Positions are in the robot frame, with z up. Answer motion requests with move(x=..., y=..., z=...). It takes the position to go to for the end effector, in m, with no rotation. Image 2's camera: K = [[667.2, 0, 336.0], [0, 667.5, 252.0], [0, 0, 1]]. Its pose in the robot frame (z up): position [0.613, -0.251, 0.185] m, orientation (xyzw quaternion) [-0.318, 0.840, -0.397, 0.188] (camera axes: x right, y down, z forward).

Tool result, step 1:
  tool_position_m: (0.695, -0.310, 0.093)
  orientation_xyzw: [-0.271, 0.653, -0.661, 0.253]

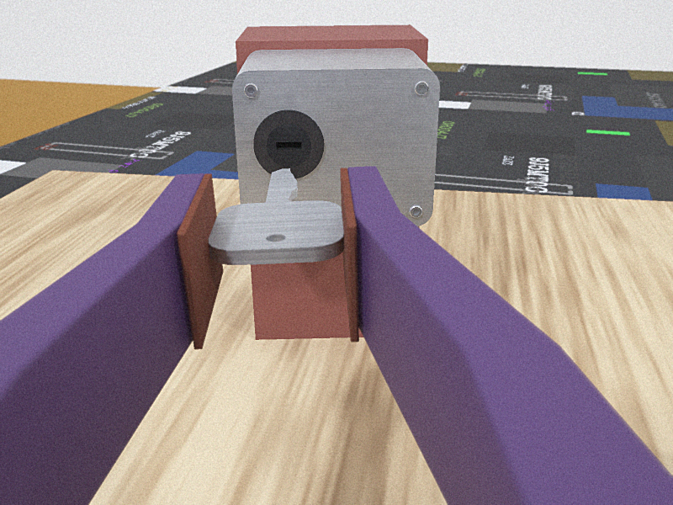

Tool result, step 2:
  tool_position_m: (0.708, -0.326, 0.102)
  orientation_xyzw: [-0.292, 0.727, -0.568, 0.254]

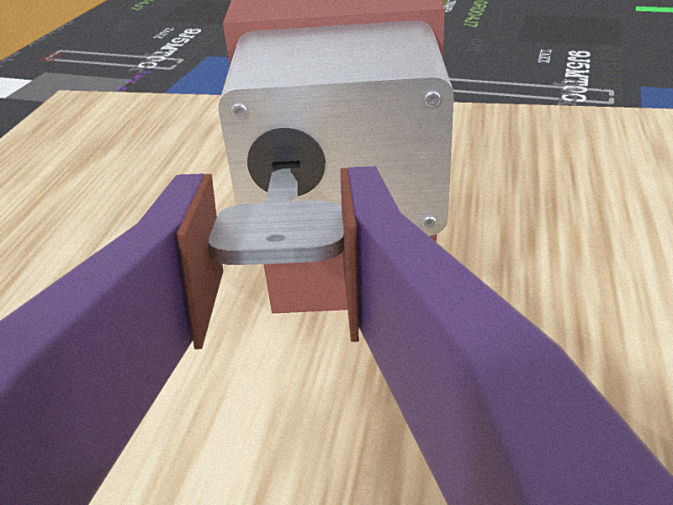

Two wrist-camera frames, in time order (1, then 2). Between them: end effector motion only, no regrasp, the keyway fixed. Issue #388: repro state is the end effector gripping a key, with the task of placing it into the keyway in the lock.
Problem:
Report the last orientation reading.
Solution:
[-0.292, 0.727, -0.568, 0.254]

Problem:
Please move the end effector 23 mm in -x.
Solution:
move(x=0.685, y=-0.326, z=0.102)
